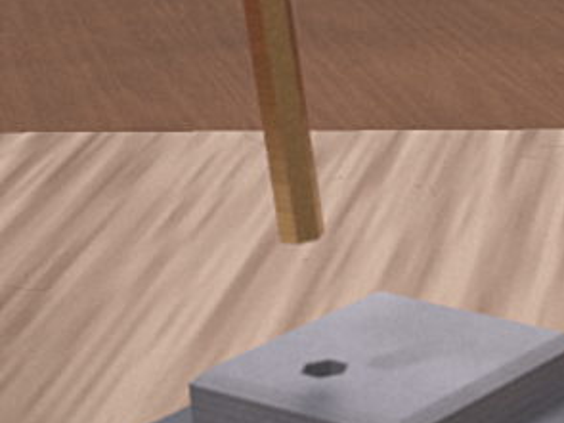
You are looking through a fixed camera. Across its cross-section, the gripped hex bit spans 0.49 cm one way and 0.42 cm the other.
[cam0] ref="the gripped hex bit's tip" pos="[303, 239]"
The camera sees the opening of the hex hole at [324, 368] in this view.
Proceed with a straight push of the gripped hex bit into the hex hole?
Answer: Not yet. Tilt the gripped hex bit's top 4 degrees right and 2 degrees closer to the camera, pivoting on its tip. Shift the gripped hex bit 1.2 mm right and 2.7 mm farther from the camera. Then guide it straight in.
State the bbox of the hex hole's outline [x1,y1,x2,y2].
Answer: [300, 359, 348, 377]
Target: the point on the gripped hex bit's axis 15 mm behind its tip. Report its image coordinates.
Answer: [282, 101]
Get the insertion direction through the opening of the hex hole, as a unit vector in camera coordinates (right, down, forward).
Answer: [0.01, 0.94, 0.33]
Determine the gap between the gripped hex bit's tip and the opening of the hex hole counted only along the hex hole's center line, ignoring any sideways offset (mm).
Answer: 15.9
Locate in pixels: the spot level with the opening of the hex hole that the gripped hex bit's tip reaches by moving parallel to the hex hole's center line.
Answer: [314, 378]
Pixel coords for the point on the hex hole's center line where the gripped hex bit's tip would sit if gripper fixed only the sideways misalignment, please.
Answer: [313, 230]
